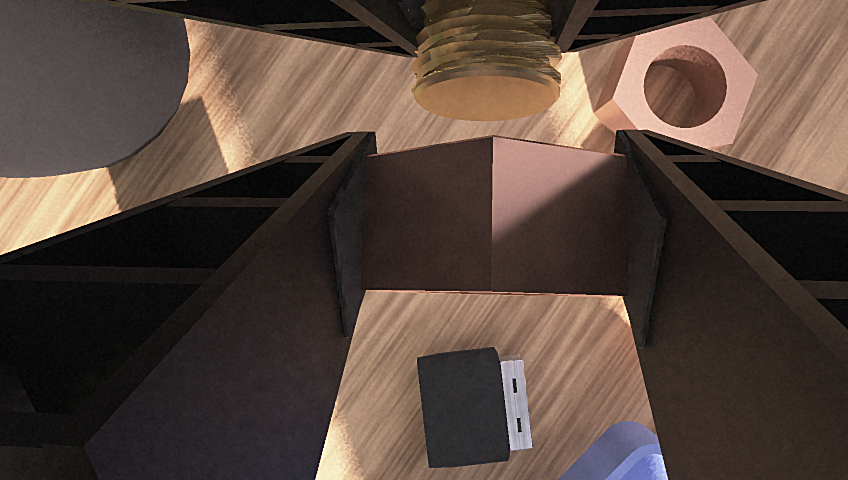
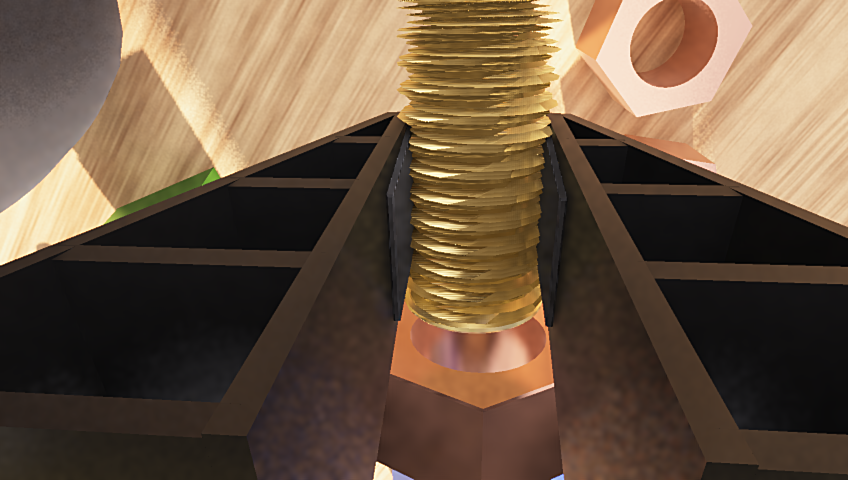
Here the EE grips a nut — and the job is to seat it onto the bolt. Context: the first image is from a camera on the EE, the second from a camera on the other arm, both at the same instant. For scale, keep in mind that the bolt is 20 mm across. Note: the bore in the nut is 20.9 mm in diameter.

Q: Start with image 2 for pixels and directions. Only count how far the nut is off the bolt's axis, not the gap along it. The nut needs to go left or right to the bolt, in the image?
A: Left

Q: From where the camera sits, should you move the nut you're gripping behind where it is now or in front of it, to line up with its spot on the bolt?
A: In front
